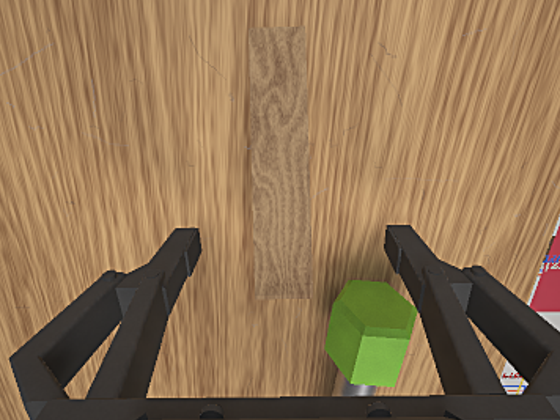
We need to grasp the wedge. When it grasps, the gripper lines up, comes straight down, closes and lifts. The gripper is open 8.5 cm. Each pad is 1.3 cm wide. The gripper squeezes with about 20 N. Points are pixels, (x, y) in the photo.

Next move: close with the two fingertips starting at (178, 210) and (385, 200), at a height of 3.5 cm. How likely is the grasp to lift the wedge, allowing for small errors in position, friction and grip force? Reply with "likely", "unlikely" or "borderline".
borderline
